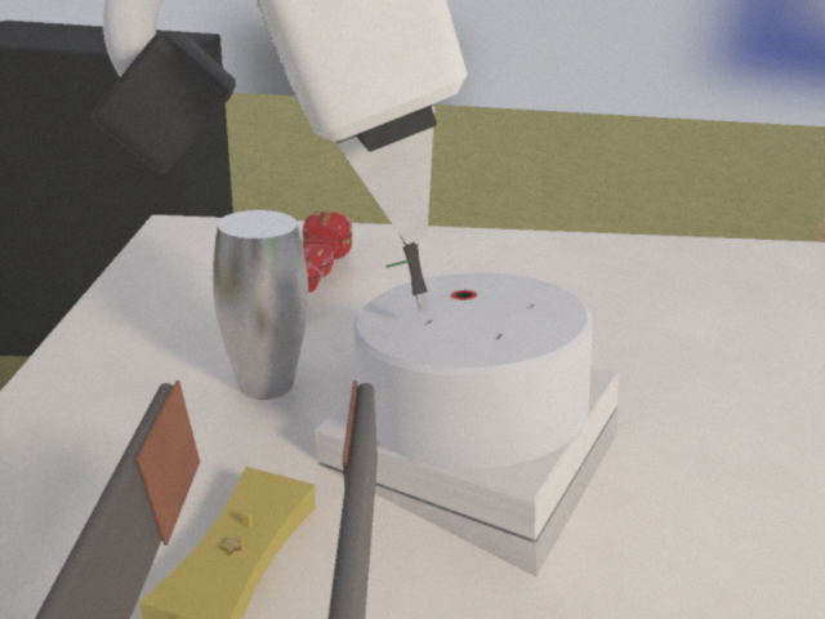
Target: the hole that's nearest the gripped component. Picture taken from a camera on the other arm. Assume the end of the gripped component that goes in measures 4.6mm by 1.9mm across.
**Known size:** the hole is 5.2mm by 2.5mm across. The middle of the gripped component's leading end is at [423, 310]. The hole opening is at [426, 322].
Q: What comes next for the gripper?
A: Tilt the gripped component's back end 8 deg right and 16 deg towards the camera, pivoting on its tip. Roll it 14 deg counterclockwise, as seen from its back end. Shift the gripped component 0.8 mm right and 3.8 mm away from the camera. Then guide it straight in.

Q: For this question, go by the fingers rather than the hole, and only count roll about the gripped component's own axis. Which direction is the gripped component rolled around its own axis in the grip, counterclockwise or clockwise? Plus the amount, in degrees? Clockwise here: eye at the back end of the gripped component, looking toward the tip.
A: Unclear from this view: probably between 4 deg clockwise and 43 deg counterclockwise. I'd look again from closer, or from another side.
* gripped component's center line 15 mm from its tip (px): [415, 269]
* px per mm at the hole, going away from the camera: 1.1
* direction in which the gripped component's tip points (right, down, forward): [0.20, 0.97, 0.13]
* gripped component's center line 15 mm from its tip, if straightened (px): [421, 271]
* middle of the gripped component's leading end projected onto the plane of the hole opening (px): [424, 327]
